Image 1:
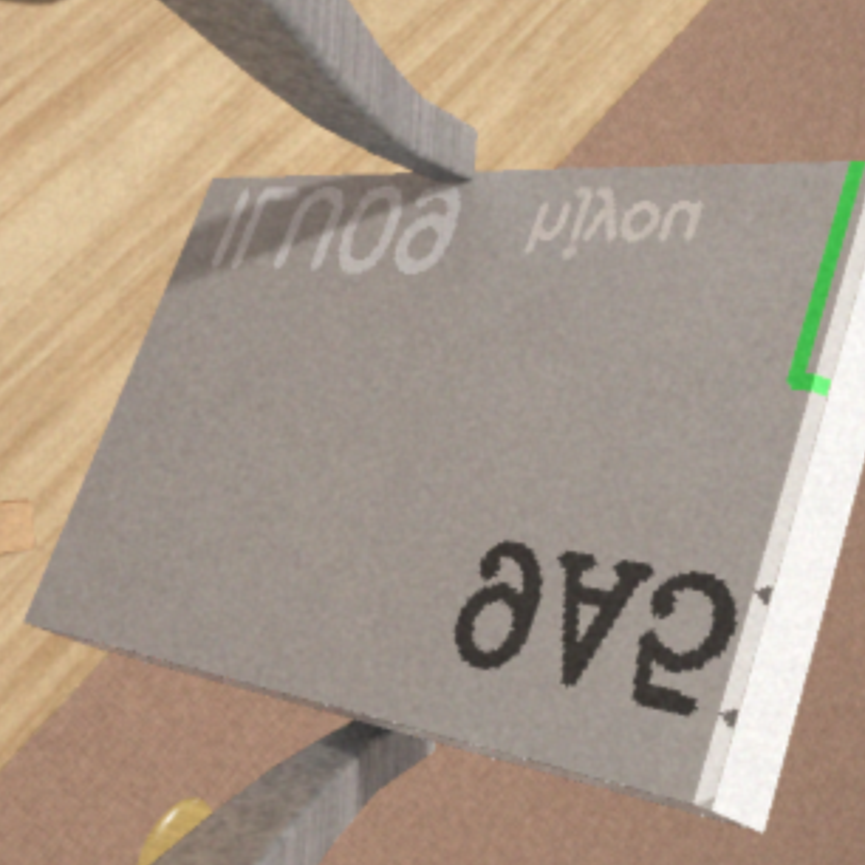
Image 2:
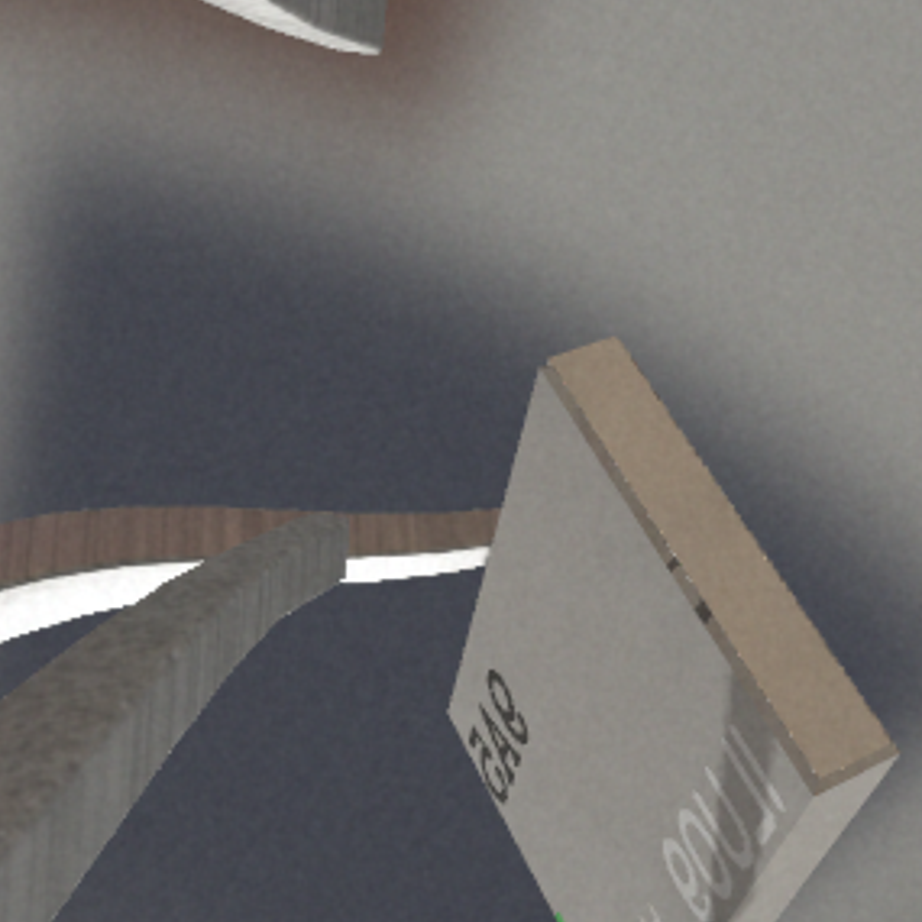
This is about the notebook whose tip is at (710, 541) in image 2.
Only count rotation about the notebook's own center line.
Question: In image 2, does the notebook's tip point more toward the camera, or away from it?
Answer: Toward
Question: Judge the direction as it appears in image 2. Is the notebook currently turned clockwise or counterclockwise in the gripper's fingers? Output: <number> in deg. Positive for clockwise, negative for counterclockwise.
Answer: -23
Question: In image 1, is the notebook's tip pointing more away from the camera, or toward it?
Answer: Away
